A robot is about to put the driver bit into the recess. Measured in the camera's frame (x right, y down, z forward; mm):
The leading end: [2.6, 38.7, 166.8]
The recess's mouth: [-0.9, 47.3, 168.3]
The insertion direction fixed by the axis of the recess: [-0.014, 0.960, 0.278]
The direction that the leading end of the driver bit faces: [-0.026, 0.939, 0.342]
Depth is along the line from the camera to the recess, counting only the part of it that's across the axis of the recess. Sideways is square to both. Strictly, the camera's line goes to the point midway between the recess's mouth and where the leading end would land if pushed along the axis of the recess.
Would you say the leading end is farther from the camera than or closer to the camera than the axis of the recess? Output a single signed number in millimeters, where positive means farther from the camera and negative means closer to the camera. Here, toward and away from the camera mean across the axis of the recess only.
0.9

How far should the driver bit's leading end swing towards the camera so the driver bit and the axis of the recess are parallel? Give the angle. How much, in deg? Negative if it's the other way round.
4

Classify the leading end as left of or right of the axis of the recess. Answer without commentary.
right

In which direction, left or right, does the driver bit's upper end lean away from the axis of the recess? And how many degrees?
1 deg right
